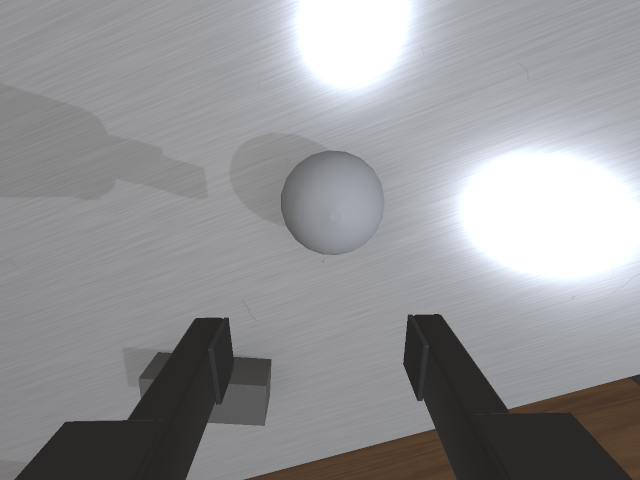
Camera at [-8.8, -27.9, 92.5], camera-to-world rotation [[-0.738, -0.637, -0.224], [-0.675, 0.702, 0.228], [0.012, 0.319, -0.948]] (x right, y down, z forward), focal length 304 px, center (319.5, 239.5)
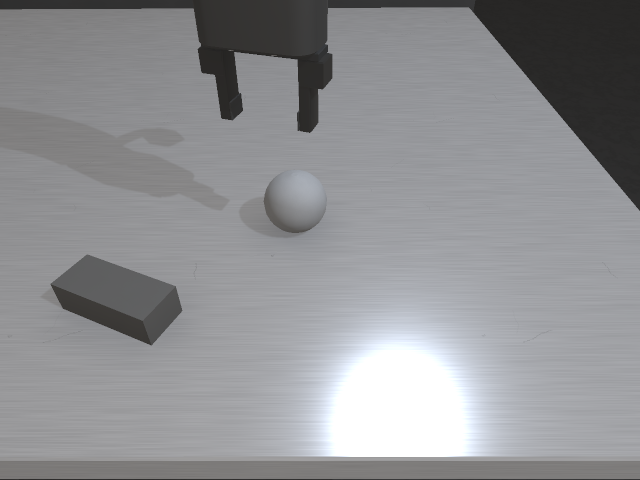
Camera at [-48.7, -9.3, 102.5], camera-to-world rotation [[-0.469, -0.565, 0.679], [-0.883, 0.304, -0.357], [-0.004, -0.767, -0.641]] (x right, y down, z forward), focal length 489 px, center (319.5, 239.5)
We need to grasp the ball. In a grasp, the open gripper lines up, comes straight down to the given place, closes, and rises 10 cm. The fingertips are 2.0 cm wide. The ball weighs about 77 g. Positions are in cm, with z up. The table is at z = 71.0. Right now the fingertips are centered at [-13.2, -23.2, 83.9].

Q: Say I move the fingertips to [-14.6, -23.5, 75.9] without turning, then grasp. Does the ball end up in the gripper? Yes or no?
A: No

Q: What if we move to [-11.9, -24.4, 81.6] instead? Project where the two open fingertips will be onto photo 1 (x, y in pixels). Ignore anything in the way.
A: [239, 265] and [388, 263]

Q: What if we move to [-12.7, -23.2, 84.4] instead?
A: [214, 342] and [398, 339]

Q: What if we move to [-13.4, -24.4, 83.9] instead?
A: [258, 321] and [435, 319]

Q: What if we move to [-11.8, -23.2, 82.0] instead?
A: [215, 290] and [367, 288]

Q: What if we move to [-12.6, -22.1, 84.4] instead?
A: [192, 360] and [371, 357]

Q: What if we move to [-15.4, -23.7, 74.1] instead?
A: [302, 260] and [390, 259]

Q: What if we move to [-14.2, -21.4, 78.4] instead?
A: [253, 308] and [363, 306]

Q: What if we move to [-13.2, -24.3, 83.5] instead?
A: [254, 315] and [424, 312]
